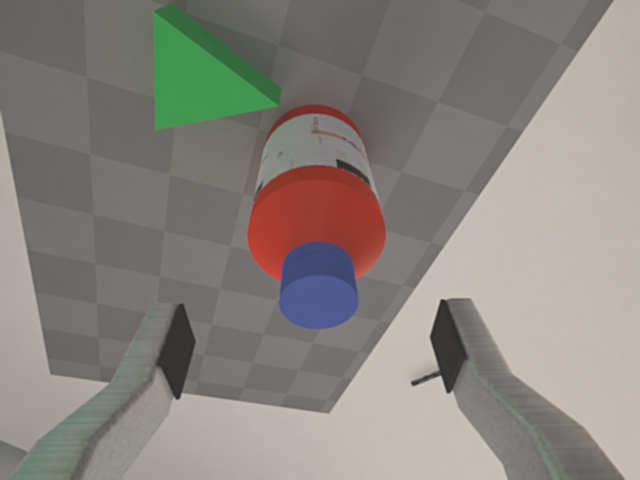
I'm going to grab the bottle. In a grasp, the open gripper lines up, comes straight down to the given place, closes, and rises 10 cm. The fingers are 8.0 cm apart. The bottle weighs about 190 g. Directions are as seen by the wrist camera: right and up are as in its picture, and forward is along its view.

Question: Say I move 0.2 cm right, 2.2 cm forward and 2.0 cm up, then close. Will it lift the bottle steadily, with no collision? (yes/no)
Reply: yes

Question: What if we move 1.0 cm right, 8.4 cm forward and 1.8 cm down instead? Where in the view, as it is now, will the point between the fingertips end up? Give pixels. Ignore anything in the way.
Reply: (334, 320)

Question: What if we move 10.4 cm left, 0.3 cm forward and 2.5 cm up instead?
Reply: (4, 243)
